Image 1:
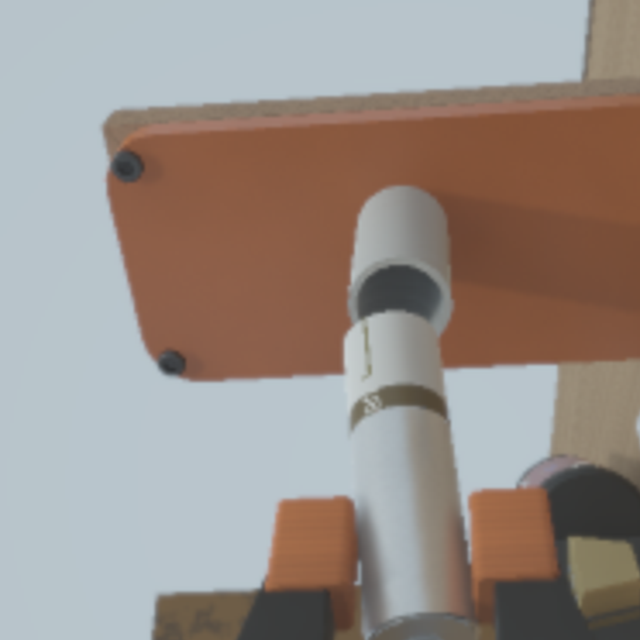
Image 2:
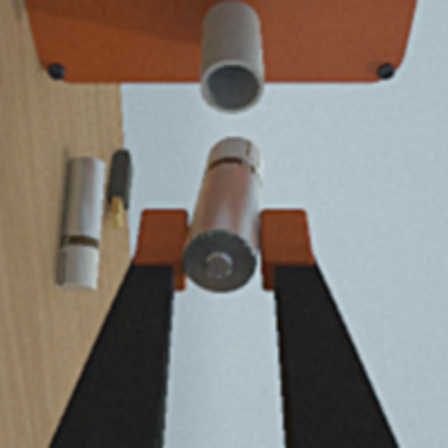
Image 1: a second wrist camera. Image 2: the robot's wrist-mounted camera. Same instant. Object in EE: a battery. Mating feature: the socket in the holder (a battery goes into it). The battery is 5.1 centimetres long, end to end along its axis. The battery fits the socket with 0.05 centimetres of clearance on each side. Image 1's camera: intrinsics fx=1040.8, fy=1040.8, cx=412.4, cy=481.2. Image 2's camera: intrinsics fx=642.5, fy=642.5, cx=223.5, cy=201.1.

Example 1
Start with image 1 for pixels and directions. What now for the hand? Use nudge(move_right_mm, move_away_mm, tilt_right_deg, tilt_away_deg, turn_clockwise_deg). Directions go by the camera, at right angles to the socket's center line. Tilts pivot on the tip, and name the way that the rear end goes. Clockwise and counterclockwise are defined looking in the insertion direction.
nudge(1.2, 5.8, -6, -18, 0)

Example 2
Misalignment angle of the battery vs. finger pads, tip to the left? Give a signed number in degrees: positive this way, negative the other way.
4.3
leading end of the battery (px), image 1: (391, 343)
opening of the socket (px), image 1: (400, 305)
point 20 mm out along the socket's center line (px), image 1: (398, 362)
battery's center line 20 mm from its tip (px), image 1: (402, 449)
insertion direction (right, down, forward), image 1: [0.00, -0.59, 0.81]
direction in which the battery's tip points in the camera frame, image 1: [-0.09, -0.81, 0.58]
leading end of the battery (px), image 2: (235, 161)
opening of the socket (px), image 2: (232, 88)
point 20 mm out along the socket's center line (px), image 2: (232, 133)
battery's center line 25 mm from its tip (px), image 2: (228, 204)
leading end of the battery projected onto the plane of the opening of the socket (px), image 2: (234, 105)
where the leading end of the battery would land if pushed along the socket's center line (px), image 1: (394, 274)

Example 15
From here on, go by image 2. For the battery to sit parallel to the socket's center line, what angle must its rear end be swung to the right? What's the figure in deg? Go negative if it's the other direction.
3.9

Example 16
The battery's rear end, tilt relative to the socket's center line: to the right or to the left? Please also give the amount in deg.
3.9° left

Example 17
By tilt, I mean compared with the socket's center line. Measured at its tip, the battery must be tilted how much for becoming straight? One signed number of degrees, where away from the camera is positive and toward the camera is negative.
-18.8°

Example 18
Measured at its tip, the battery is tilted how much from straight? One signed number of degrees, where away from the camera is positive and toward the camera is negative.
+18.8°
